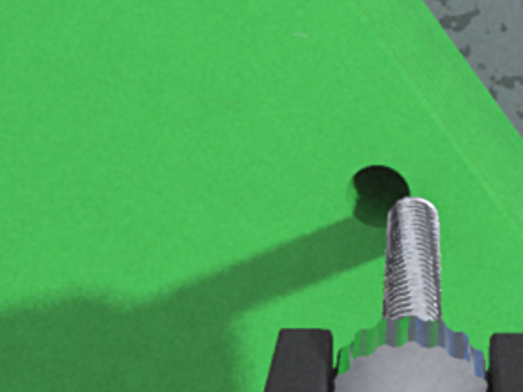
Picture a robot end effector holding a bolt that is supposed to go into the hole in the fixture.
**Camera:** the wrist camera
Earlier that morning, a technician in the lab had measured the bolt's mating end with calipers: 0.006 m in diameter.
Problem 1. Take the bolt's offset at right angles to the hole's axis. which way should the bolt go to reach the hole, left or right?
left
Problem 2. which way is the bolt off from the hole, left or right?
right
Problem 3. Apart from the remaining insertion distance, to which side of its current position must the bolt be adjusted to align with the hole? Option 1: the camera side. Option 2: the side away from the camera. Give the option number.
1
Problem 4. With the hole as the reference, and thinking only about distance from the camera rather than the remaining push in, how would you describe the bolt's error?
Further from the camera than the target
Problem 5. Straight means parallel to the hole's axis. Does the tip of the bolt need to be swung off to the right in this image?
Yes.
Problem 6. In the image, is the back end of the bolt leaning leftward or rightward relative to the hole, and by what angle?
Rightward, 6°
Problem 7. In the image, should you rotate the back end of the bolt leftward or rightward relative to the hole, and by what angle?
Leftward, 6°
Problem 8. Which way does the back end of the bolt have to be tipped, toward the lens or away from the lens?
Toward the lens
